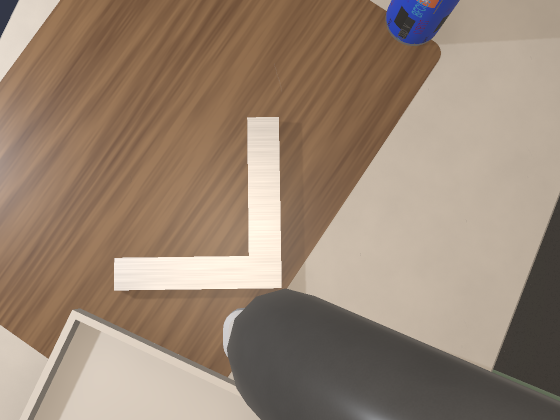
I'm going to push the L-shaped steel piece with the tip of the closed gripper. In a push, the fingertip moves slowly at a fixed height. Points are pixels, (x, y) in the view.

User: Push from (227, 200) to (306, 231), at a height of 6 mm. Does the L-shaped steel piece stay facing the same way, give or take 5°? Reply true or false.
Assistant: false

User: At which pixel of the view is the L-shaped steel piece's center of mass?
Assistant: (228, 233)

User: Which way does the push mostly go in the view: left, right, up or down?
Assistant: right
